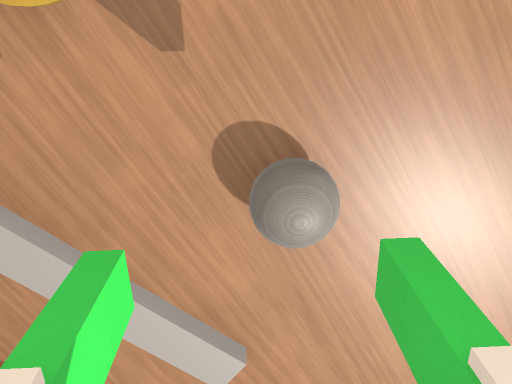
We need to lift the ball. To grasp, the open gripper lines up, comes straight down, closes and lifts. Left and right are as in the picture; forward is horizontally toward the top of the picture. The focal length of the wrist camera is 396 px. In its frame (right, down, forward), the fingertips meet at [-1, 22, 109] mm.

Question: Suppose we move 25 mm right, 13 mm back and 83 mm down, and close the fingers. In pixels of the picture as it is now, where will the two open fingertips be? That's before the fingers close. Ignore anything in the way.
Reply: [231, 201] and [372, 195]

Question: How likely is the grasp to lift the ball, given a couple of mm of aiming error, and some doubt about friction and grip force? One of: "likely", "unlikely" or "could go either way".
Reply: likely
